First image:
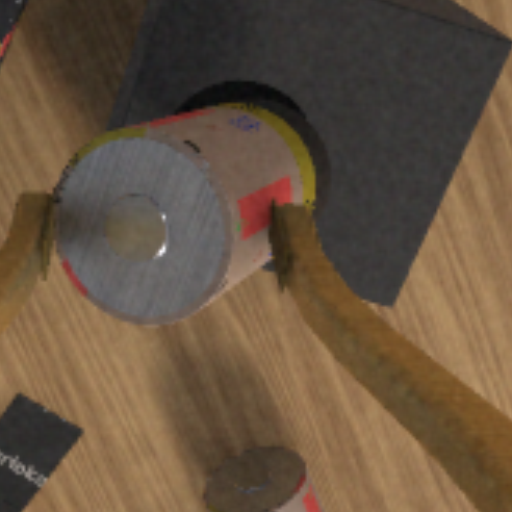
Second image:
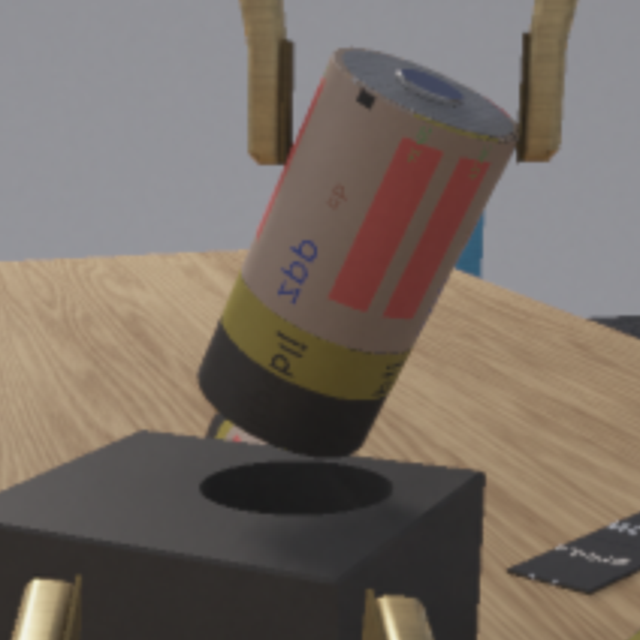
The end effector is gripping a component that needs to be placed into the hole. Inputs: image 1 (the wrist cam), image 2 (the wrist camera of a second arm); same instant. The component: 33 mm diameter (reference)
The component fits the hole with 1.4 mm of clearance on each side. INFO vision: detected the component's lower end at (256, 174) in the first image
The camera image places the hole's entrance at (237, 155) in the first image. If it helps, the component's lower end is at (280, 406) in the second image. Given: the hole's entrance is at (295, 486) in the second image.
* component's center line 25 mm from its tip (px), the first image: (215, 193)
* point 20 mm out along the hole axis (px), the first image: (245, 186)
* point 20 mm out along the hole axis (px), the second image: (296, 380)
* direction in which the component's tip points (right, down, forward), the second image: [-0.33, 0.77, 0.54]
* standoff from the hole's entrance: 1.54 cm
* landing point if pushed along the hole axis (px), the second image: (280, 487)
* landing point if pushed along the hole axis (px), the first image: (249, 151)
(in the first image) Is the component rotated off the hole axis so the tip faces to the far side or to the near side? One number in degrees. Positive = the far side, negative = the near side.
+17
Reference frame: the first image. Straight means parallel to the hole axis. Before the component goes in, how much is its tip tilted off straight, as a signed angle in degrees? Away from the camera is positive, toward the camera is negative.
+17°
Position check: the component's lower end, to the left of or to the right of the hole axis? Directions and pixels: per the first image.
right
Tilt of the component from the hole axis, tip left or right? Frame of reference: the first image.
right
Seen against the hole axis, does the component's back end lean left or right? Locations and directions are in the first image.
left
